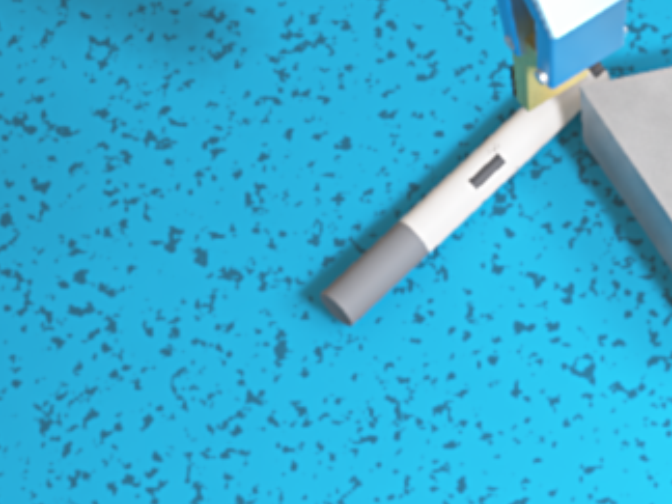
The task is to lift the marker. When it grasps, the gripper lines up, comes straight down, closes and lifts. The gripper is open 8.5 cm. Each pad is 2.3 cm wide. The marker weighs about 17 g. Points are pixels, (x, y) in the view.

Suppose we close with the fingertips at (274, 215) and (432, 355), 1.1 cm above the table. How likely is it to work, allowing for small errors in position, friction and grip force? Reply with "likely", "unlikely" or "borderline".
borderline
